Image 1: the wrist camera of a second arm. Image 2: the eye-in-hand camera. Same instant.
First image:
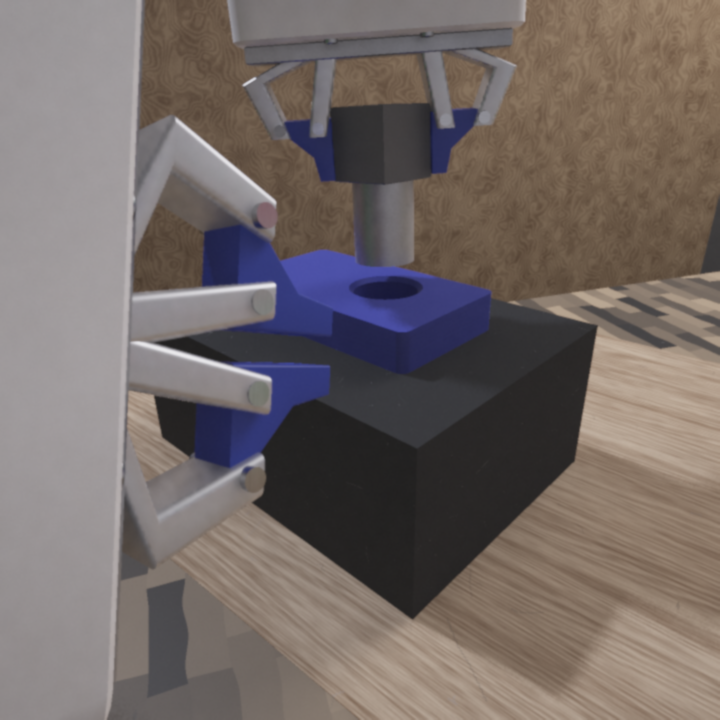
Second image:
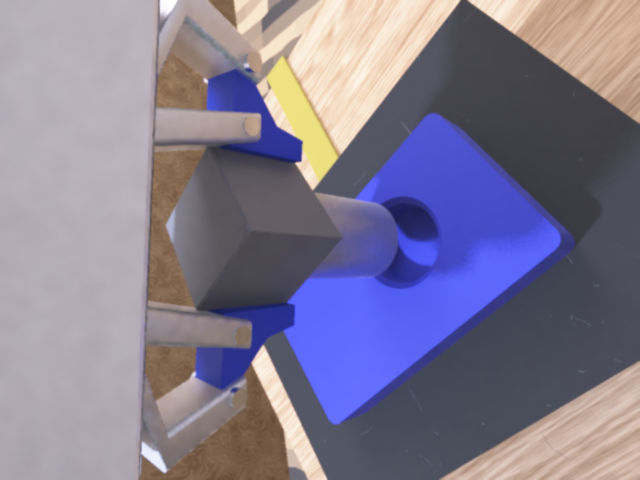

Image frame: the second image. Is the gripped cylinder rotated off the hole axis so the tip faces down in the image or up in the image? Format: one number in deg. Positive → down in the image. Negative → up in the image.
-1.4

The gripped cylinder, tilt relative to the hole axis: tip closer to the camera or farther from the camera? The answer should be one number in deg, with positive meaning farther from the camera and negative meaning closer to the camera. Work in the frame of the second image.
-3.2

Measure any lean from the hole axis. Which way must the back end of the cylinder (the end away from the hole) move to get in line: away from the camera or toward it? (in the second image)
Toward it

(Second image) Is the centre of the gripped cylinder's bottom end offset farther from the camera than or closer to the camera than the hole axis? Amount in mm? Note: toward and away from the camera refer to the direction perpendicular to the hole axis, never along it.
6 mm farther

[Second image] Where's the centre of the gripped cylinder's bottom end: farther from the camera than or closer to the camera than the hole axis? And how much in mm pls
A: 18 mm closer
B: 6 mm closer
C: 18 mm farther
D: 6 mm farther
D
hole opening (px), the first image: (385,287)
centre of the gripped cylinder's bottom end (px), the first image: (384,260)
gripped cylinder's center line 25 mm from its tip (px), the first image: (383,201)
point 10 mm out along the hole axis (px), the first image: (385,264)
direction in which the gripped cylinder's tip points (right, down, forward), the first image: [0.04, 0.92, 0.38]
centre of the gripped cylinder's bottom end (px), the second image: (366,239)
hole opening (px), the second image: (398,242)
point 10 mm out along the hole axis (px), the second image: (382,240)
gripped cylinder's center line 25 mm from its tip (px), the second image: (313,235)
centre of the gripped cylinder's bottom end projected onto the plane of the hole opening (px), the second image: (383,241)
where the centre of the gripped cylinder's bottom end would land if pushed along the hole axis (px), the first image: (384,282)

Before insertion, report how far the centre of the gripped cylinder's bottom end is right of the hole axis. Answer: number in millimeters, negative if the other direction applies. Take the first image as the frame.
0

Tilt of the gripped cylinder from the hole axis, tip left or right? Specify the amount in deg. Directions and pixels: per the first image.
1.4 degrees right

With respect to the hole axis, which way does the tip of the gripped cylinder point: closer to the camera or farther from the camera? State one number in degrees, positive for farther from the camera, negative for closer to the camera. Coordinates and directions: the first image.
-3.2

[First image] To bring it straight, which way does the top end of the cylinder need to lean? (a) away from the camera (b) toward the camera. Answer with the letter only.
b

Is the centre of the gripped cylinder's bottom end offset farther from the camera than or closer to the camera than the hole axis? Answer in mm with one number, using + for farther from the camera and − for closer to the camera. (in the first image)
6

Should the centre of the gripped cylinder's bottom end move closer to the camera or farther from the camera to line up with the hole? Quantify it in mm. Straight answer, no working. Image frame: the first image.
6 mm closer
